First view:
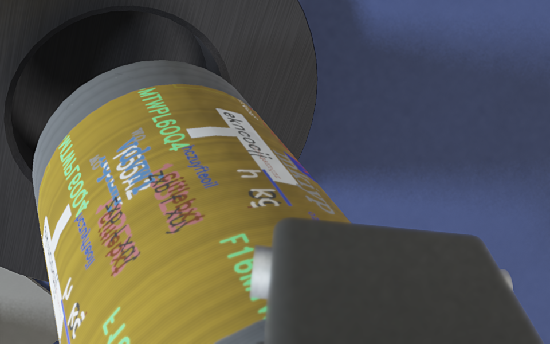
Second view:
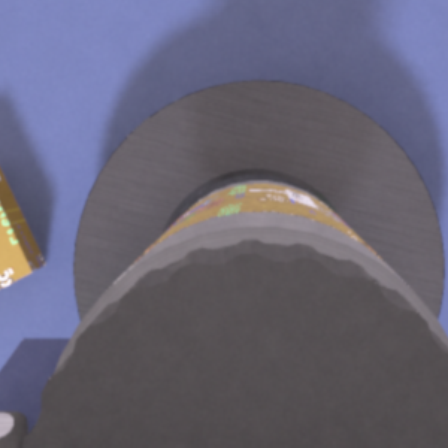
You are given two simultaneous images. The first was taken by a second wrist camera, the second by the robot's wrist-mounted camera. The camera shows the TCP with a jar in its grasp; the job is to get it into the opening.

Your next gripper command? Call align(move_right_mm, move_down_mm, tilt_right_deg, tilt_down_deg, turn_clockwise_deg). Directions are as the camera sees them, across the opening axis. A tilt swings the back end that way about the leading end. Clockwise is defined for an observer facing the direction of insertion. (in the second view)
align(-1.1, 0.6, 1, -1, 0)

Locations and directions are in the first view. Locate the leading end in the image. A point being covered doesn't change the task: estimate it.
[152, 165]

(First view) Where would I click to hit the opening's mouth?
[126, 117]

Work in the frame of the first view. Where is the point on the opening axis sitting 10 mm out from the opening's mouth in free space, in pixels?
[134, 133]

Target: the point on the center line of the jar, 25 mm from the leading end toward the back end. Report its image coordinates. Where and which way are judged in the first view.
[176, 216]

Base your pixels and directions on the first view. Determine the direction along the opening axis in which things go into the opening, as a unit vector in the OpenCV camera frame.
[-0.40, -0.49, 0.77]

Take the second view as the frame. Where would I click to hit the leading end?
[259, 283]

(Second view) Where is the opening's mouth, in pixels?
[255, 270]

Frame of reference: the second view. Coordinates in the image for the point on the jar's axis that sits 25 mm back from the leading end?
[259, 302]

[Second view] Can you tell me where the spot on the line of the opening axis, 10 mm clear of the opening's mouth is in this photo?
[255, 275]

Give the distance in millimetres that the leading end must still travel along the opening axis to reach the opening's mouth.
27 mm

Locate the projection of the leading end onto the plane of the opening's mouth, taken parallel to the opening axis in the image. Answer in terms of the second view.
[258, 268]

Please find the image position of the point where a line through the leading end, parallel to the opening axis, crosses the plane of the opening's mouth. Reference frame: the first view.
[128, 120]

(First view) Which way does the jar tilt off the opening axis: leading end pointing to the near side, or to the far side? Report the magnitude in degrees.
1 degree to the far side

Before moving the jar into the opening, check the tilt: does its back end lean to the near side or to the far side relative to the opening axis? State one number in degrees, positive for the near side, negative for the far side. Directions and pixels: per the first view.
1
